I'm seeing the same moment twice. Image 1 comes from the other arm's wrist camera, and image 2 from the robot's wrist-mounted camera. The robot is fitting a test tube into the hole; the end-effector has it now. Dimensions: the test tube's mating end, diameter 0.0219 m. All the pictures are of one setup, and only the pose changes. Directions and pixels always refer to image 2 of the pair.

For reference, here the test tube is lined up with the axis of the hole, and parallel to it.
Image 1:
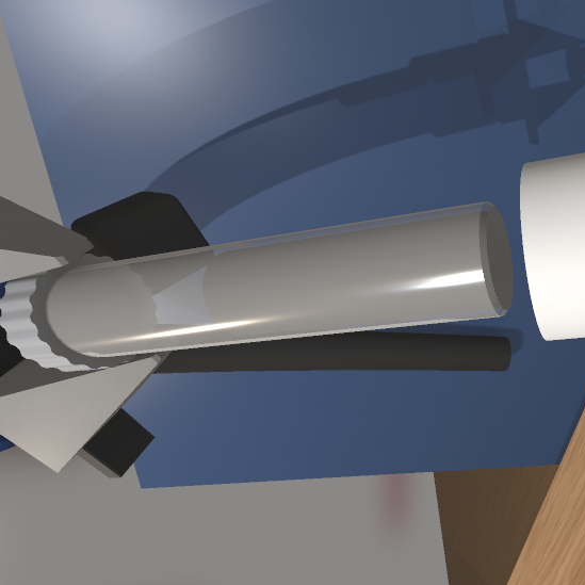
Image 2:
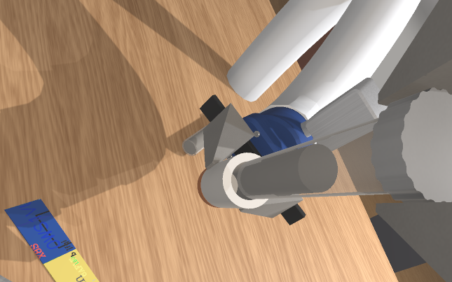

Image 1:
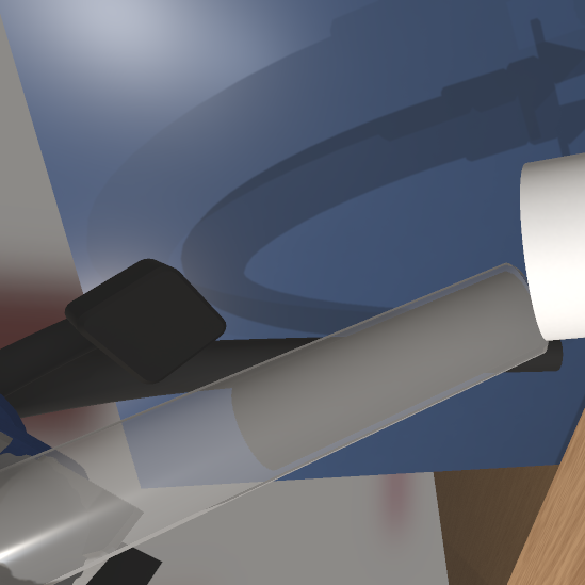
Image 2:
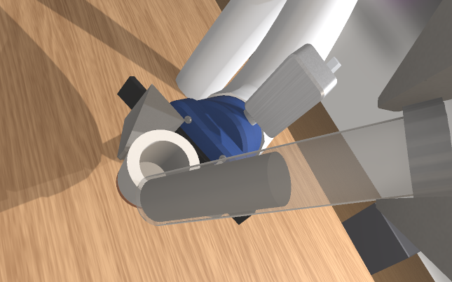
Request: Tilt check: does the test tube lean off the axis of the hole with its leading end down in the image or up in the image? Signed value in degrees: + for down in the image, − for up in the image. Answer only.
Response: 4
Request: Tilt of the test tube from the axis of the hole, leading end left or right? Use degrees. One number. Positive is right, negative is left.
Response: -31
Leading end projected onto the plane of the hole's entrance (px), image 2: x=152, y=202
